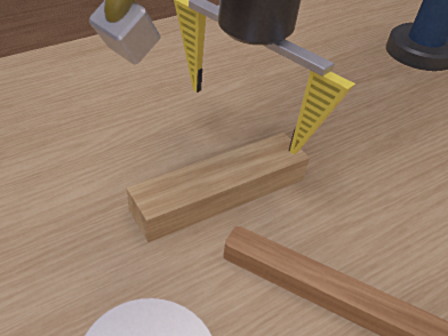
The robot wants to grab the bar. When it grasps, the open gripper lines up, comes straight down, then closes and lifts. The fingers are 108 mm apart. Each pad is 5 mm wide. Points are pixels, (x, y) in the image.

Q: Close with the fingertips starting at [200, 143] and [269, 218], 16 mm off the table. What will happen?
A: It's held firmly, and lifts cleanly.
